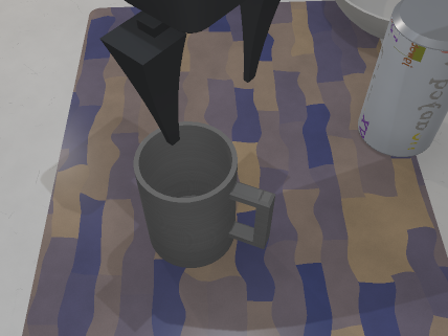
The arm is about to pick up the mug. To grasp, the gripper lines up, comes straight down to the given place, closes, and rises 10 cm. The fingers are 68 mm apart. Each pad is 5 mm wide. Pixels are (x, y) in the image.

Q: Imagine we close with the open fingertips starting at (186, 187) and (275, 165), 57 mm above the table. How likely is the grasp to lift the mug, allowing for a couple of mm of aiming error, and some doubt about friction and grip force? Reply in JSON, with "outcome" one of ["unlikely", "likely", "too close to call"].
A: {"outcome": "likely"}
